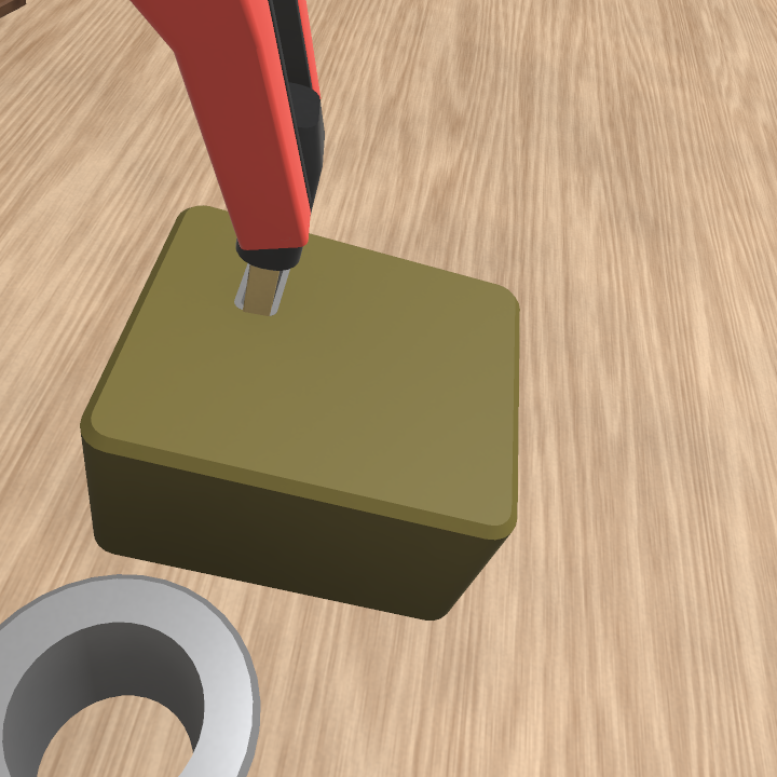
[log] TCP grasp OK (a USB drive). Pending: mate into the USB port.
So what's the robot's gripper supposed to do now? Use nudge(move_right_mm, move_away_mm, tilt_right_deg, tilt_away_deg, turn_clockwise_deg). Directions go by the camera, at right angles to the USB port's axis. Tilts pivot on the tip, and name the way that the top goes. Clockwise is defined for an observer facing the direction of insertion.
nudge(0.5, 3.3, -2, -1, 7)

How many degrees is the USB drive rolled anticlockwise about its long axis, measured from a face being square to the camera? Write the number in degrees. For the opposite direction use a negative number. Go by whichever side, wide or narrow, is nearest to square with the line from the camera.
2
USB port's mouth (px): (263,282)
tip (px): (259,289)
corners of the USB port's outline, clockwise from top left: (257,255), (285,262), (270,312), (240,304)
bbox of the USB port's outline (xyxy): [240, 255, 285, 312]
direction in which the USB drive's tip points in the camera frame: [-0.28, 0.61, 0.74]
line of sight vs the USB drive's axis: 46 degrees
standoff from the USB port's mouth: 1.5 mm
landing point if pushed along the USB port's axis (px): (258,295)
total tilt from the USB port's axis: 2 degrees
